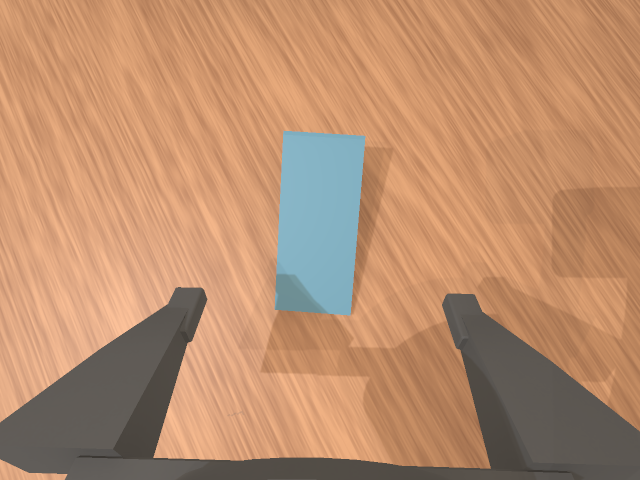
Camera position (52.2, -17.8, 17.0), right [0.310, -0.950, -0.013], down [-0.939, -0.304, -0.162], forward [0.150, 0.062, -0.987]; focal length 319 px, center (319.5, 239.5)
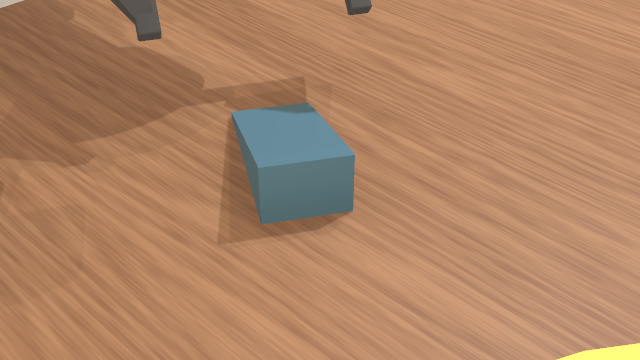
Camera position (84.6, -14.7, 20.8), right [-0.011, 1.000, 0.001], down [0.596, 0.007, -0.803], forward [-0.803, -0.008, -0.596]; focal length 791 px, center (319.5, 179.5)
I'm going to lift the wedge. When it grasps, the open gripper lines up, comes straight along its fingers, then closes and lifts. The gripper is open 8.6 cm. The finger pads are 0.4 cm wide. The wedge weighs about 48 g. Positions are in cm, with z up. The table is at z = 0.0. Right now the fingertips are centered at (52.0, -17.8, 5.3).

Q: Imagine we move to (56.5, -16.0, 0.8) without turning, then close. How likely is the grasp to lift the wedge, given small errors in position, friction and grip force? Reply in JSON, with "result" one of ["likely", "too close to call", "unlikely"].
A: {"result": "likely"}

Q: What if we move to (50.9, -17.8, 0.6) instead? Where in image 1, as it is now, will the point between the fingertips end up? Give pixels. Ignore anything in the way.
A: (317, 316)

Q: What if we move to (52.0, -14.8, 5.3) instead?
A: (246, 270)

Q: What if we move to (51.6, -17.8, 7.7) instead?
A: (319, 311)

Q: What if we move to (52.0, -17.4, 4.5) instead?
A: (313, 292)

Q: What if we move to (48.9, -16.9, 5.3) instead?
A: (272, 373)

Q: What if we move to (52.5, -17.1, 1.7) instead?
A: (312, 281)
